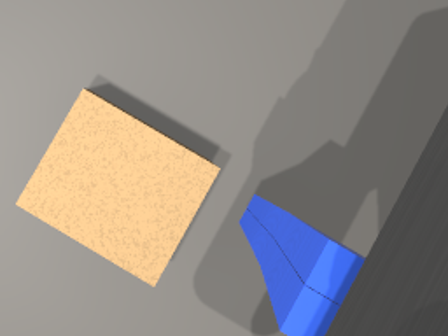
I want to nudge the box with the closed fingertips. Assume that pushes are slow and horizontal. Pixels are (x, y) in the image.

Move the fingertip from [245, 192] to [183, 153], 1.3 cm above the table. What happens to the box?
It slides, and turns counterclockwise by about 15° (seen from above).
